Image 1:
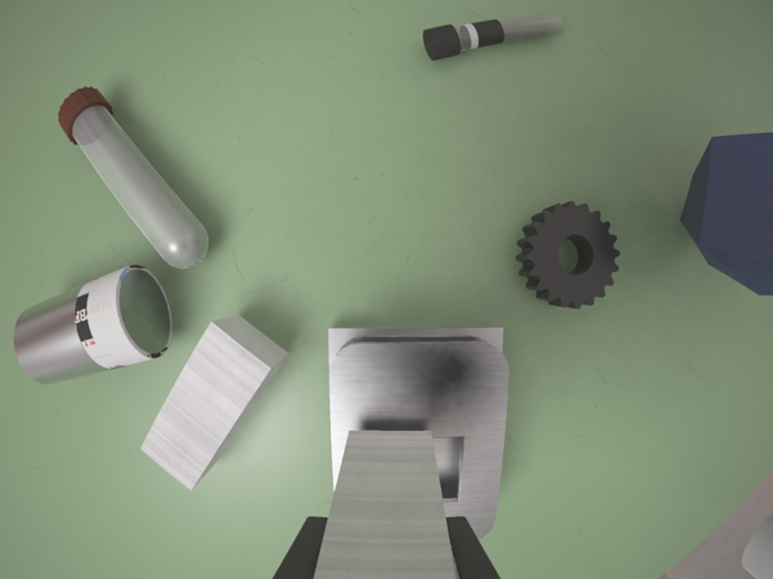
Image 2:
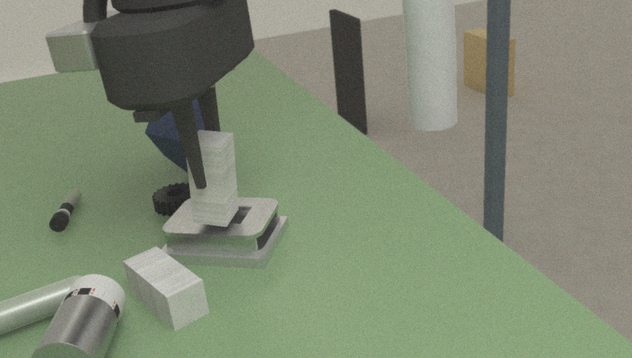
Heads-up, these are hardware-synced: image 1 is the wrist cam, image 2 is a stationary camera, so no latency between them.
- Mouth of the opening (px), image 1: (422, 473)
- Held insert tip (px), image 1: (389, 464)
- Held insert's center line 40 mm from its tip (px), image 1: (386, 561)
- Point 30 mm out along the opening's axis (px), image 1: (432, 528)
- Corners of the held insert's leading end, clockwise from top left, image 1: (349, 430), (431, 430), (427, 495), (351, 494)
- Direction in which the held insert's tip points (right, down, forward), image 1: [0.02, -0.13, 0.99]
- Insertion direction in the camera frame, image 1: [0.00, -0.03, 1.00]
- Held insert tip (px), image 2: (216, 215)
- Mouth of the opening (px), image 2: (229, 214)
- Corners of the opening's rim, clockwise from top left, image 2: (220, 205), (251, 206), (240, 223), (207, 222)
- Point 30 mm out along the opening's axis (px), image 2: (223, 174)
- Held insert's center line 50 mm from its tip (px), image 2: (210, 148)
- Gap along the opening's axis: 4.1 mm
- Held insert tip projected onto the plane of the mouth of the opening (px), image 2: (217, 221)
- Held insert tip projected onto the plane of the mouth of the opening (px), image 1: (389, 458)

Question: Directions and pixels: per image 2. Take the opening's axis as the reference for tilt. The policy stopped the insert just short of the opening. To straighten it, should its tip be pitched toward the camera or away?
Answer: Its tip should be pitched toward the camera.

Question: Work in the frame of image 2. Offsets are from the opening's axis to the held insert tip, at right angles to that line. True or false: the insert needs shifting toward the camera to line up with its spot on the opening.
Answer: False

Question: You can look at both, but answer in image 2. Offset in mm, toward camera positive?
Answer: 6.9 mm

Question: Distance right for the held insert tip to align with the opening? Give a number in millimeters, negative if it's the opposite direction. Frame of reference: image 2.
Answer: 9.2

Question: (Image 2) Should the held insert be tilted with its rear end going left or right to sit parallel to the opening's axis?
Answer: Left

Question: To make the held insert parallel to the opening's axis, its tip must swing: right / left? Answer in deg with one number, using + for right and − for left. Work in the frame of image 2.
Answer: 5
